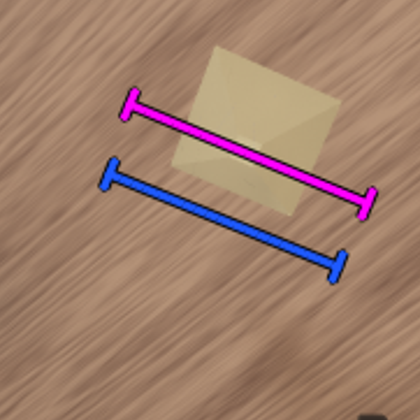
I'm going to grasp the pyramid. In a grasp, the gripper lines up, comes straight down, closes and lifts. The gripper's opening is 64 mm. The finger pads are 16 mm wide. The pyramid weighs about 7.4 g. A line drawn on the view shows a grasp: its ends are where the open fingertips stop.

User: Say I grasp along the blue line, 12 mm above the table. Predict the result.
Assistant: The fingers miss it, and close on air.
